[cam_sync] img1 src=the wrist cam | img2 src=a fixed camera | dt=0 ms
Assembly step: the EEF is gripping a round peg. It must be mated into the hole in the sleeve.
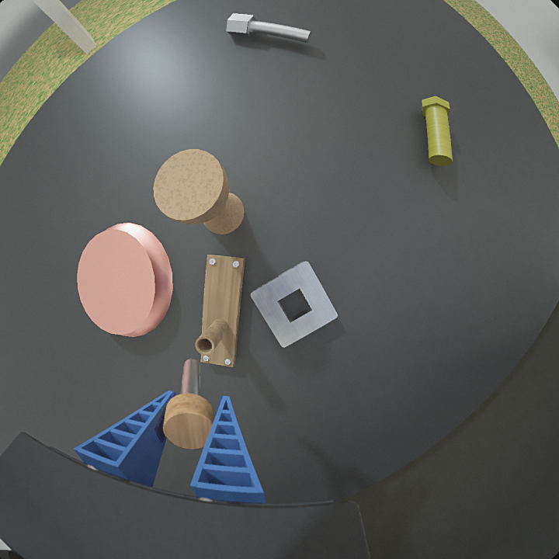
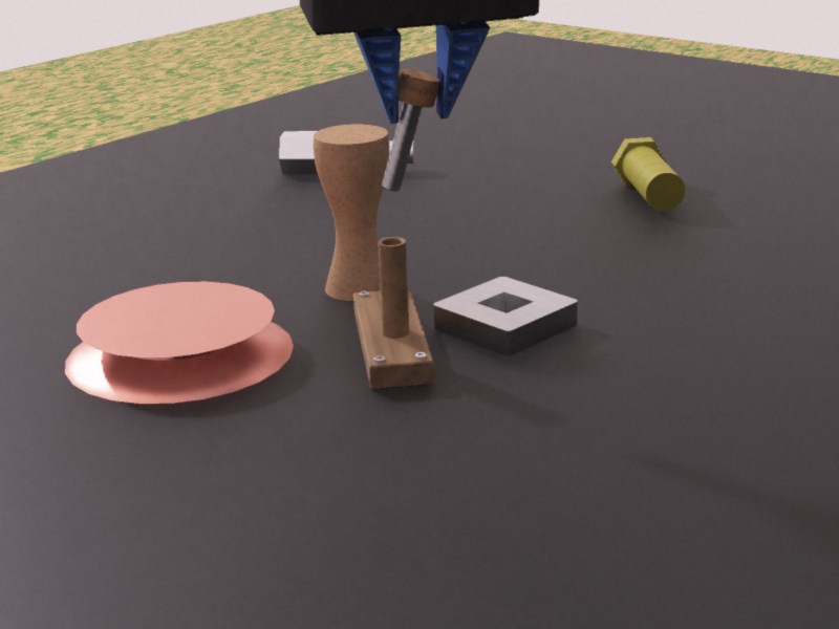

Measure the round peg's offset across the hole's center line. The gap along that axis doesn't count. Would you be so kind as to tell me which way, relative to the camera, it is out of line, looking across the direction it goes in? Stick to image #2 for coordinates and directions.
Toward the camera
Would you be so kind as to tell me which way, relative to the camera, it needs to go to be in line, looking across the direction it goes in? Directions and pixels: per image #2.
Away from the camera
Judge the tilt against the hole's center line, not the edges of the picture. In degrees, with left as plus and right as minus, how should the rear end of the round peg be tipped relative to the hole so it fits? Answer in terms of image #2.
+17°
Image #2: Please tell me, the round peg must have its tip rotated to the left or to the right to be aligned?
To the right.
